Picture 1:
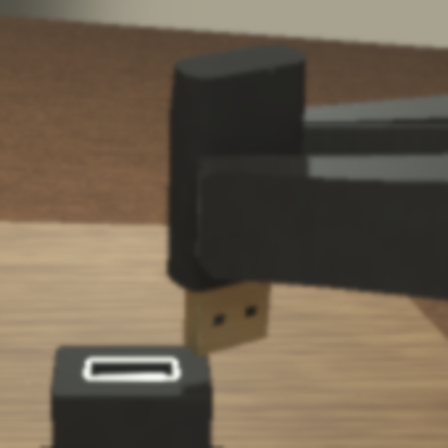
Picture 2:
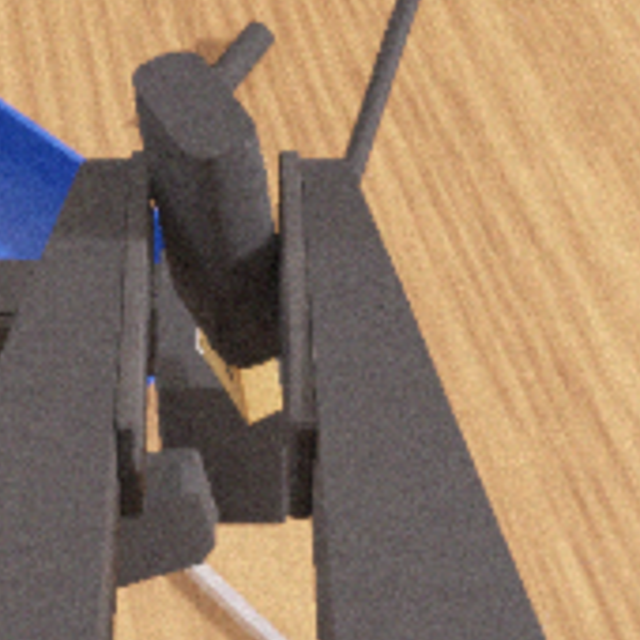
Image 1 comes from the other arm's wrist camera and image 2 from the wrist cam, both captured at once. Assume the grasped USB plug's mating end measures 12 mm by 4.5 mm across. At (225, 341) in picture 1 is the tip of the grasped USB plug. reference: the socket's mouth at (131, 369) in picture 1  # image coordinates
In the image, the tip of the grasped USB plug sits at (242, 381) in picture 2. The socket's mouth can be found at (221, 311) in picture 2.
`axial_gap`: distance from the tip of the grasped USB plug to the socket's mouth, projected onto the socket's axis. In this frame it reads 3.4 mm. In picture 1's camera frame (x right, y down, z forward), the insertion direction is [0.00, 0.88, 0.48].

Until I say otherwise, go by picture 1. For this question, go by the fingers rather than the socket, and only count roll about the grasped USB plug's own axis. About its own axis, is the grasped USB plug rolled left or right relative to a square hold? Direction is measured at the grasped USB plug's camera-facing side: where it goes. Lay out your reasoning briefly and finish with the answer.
Across its tip, its midline runs from (189, 351) to (260, 331)
Square in the fingers, that would run from (184, 341) to (265, 341)
So it's rolled about 26° right
So: Right
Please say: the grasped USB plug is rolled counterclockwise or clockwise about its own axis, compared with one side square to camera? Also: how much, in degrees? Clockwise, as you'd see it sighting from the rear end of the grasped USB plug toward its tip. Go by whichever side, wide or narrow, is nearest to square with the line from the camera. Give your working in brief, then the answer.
Across its tip, its midline runs from (189, 351) to (260, 331)
Square to the camera, that would run from (184, 339) to (265, 343)
So it's rolled about 31° counterclockwise
So: Counterclockwise, 31°
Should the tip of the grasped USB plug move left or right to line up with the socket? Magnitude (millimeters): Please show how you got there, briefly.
Tip at (225, 341), socket at (131, 369)
Gap along the axis ≈ 3.4 mm
Pushed straight in, it lands at (224, 361)
Its miss has a component of 92.3 px right
Scale that way ≈ 6.73 px/mm
Offset = 92.3 / 6.73 = 13.7 mm
So: Left, 13.7 mm
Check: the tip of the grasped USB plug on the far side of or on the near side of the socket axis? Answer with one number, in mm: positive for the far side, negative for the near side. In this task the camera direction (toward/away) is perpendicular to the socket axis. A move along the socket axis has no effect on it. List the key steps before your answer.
Picture 1: tip at (225, 341), socket at (131, 369)
Picture 2: tip at (242, 381), socket at (221, 311)
Let g be the gap along the axis, d the offset away from picture 1's camera, and s the offset to the right in picture 1
s ≈ 13.7 mm
In picture 1 it looks 4.2 mm out along the axis: 0.87 g + 0.48 d - 0.02 s = 4.2
In picture 2 it looks 2.2 mm across the axis (right is positive): 1.0 d - 0.07 s = 2.2
Solving: g = 3.4 mm, d = 3.2 mm
So: +3.2
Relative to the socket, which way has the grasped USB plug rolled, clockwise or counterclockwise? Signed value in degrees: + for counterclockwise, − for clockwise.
+26
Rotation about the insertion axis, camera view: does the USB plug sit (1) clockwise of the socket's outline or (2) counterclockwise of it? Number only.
2
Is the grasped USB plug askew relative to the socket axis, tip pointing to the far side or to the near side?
Far side
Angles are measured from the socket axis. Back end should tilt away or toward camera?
away
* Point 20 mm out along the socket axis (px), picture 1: (131, 243)
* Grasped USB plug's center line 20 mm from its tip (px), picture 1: (231, 219)
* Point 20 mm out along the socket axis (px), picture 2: (216, 193)
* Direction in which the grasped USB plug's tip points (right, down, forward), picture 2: [0.14, 0.77, 0.62]
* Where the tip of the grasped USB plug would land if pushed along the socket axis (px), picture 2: (243, 400)
